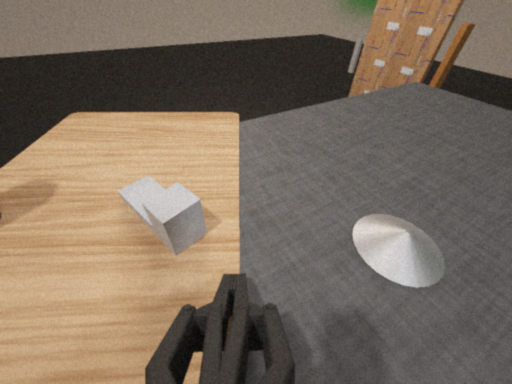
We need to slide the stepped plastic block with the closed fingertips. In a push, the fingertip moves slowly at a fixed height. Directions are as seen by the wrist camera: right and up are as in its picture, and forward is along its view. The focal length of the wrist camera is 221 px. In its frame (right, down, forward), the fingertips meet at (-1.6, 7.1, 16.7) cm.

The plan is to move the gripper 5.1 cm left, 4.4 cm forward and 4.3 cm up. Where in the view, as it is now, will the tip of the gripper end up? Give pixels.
(186, 221)

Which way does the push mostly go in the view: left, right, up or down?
up

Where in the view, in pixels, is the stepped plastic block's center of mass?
(165, 211)

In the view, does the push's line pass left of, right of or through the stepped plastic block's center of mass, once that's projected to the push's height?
Right of it

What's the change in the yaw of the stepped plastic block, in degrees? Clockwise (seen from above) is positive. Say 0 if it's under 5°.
-10
